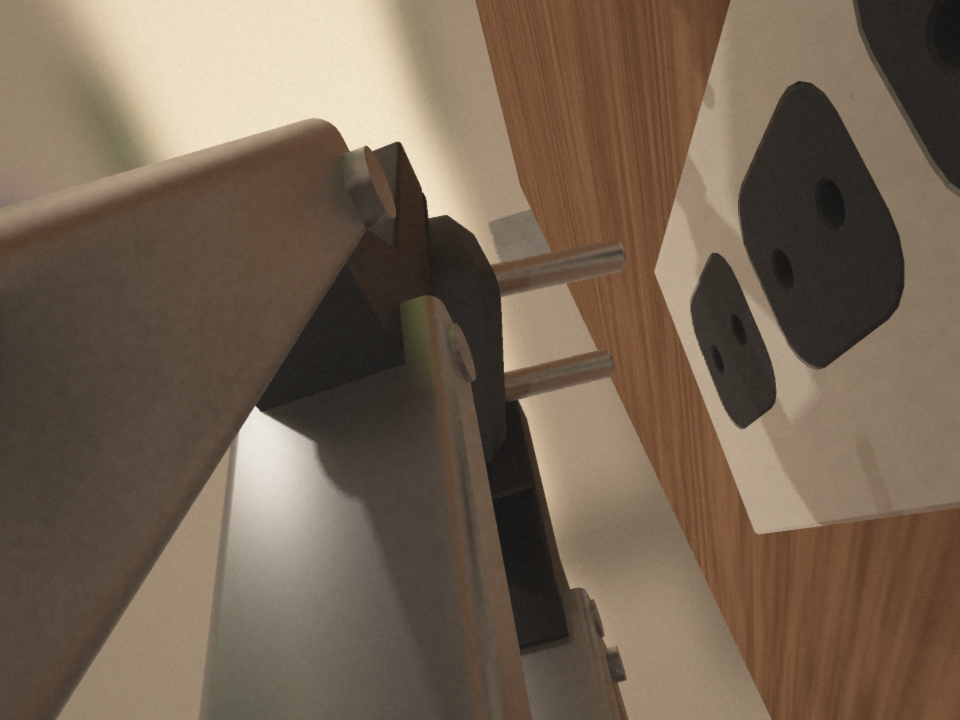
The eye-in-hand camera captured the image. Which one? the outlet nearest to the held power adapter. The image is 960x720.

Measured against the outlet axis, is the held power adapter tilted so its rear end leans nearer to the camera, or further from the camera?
Nearer
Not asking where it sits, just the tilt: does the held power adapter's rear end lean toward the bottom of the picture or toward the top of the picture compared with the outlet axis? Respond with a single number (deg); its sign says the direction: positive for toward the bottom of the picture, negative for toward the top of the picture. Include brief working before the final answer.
Tip at (614, 312)
10 mm back along its center line: (547, 327)
If it were straight, that would be at (546, 332)
The difference has a component of 5.0 px toward the top of the picture
At about 7.17 px/mm, that's 5.0 / 7.17 = 0.7 mm
Its rear end leans asin(0.7 / 10) = 4° that way, so its tip points toward the bottom of the picture
Answer: -4
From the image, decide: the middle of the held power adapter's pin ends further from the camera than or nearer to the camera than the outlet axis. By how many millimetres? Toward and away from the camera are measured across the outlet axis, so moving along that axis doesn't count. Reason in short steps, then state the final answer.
Tip at (614, 312), outlet at (803, 240)
Gap along the axis ≈ 25.6 mm
Pushed straight in, it lands at (793, 258)
Its miss has a component of 15.0 px further from the camera
Scale that way ≈ 3.33 px/mm
Offset = 15.0 / 3.33 = 4.5 mm
Answer: Further, 4.5 mm
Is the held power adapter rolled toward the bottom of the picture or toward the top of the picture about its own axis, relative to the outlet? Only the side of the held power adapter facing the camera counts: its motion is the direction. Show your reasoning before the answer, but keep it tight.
Across its tip, its midline runs from (608, 372) to (621, 241)
Matched to the outlet, that would run from (594, 342) to (640, 274)
So it's rolled about 29° toward the top of the picture
Answer: Up
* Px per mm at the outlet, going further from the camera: 3.5
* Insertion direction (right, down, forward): [0.96, -0.29, -0.05]
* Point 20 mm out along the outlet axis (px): (656, 284)
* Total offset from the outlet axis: 4.9 mm
